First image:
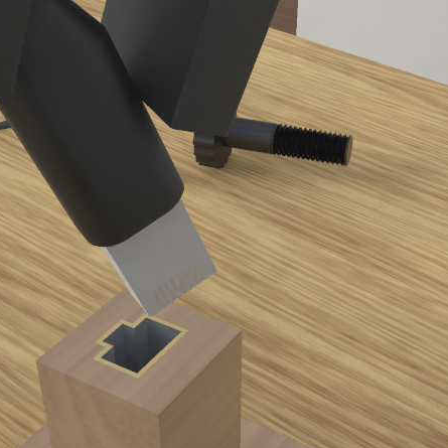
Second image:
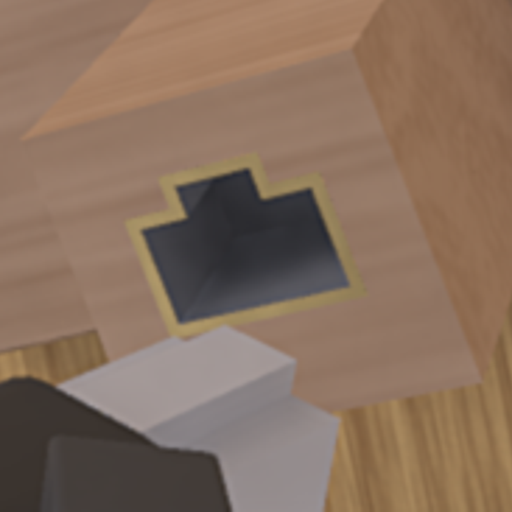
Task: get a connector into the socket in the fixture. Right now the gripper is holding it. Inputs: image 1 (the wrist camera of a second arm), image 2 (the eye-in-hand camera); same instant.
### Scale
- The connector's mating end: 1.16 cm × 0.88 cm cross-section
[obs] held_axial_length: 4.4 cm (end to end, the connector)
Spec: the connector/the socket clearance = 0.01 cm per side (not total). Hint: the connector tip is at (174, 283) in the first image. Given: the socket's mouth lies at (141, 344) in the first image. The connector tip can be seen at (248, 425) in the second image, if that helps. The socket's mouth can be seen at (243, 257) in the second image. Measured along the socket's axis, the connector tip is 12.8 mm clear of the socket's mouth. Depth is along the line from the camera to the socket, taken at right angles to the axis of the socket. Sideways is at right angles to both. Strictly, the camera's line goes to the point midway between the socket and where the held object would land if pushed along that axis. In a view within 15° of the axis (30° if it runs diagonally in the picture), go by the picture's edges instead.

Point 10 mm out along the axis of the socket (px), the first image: (137, 291)
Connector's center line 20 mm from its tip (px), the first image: (113, 177)
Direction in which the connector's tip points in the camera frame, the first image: [0.31, 0.61, 0.73]
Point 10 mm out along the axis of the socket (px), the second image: (204, 321)
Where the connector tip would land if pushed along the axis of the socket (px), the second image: (295, 334)
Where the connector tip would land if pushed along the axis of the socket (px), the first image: (177, 352)

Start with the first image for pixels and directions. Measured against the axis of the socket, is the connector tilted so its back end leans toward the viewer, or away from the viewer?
Toward

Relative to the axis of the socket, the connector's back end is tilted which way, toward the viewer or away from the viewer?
Toward

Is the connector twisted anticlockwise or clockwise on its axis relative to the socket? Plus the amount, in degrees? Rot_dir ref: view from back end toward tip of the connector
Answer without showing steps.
Clockwise, 30°

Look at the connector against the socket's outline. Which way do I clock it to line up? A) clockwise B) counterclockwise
B

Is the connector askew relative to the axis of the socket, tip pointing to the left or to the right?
Right

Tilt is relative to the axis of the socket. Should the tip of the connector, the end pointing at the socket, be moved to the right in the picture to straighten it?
No

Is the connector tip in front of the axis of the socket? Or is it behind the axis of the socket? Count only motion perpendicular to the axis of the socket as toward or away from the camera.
In front

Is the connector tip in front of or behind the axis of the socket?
In front

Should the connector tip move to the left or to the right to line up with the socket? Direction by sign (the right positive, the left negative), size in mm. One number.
-5

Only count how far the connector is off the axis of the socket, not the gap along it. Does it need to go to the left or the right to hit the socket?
left
